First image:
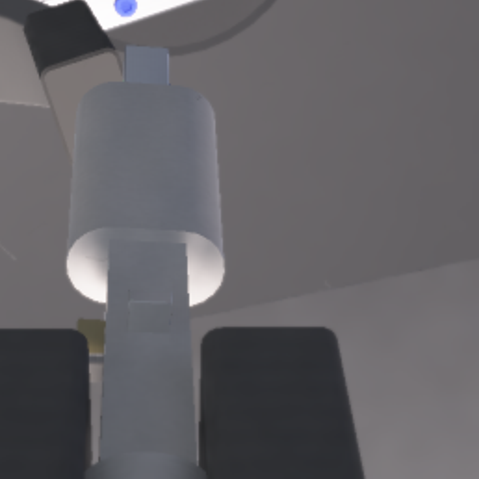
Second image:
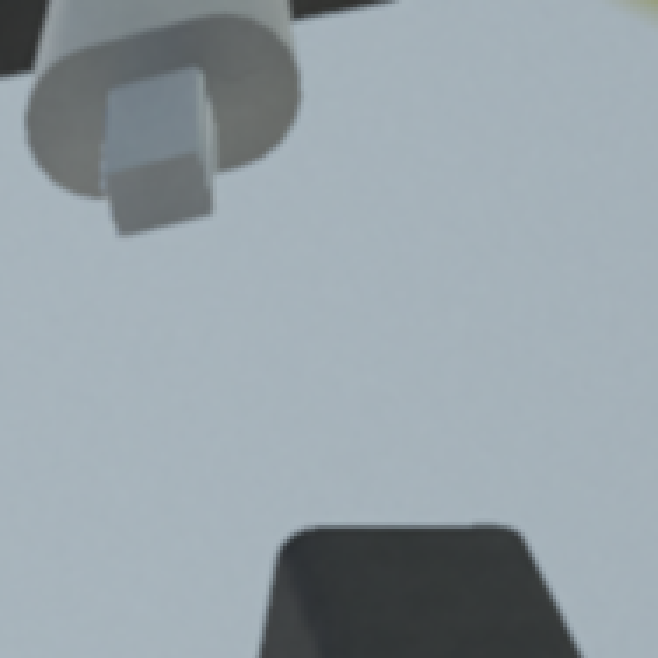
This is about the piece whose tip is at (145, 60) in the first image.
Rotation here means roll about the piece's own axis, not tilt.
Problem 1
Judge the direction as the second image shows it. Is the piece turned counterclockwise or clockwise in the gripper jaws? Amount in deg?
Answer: 4° counterclockwise
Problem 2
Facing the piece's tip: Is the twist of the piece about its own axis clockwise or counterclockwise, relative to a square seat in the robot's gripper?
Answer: counterclockwise
